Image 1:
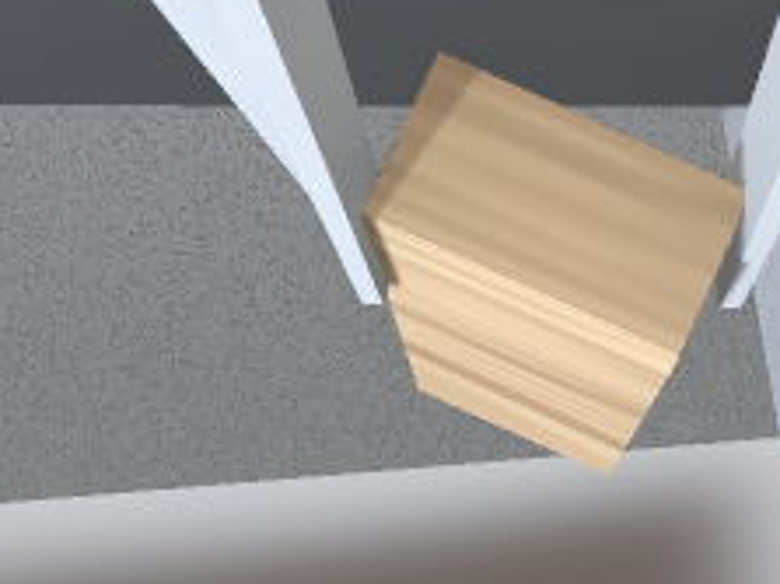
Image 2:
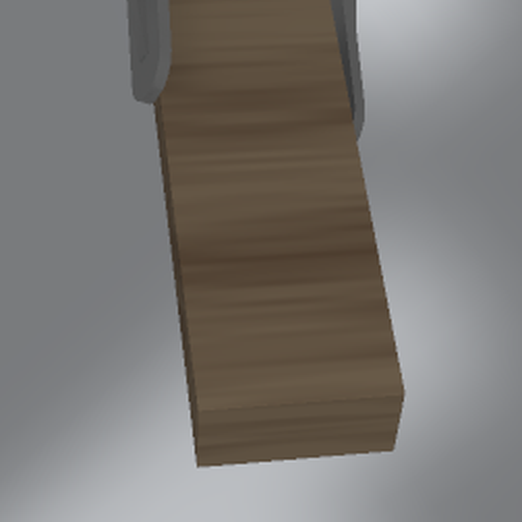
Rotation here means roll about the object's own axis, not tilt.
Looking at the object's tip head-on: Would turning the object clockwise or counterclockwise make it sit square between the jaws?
clockwise

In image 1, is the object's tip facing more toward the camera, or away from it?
away

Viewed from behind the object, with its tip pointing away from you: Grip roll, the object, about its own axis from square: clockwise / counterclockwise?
clockwise
